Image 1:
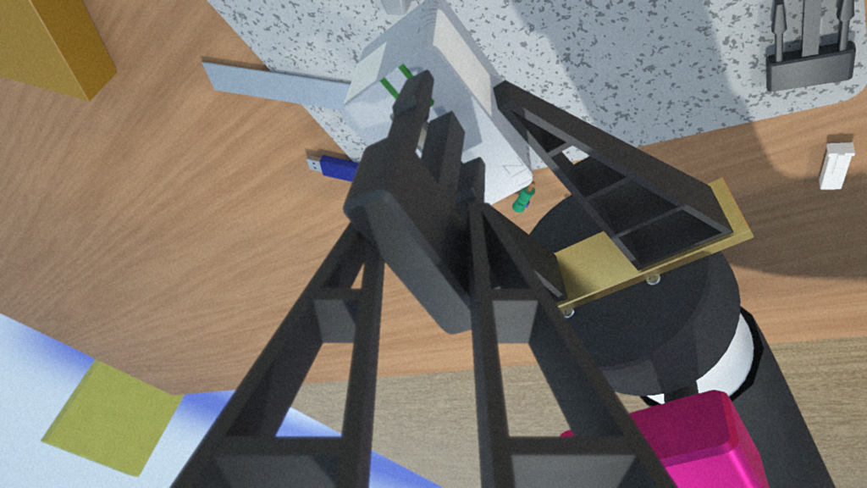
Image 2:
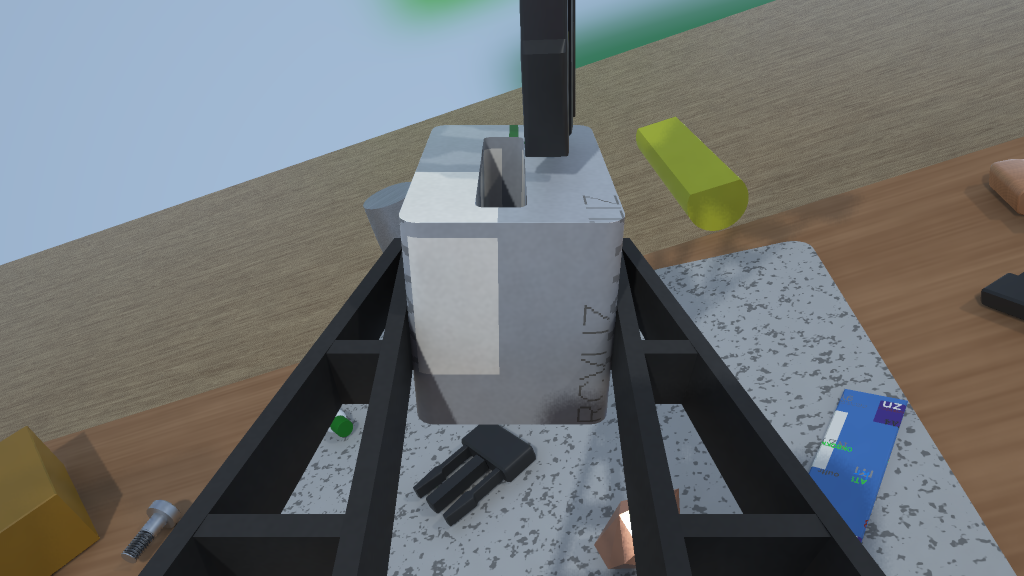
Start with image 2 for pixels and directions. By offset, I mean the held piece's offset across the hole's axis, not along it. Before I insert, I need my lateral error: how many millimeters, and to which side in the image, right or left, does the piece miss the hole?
7.5 mm, right
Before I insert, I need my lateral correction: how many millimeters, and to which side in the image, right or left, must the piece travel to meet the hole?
7.5 mm, left
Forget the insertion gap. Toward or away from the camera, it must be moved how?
Toward the camera
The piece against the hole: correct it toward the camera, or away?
toward the camera
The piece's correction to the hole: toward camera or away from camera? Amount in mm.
Toward camera, 7.1 mm.
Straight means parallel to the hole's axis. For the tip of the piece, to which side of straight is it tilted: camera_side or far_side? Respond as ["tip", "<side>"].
["tip", "camera_side"]
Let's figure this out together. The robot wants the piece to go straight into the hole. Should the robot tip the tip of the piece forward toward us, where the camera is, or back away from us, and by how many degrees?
Back away from us, 2 degrees.
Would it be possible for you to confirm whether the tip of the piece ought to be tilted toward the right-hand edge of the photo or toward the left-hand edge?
It ought to be tilted toward the left-hand edge.
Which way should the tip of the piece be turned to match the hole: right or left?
Left
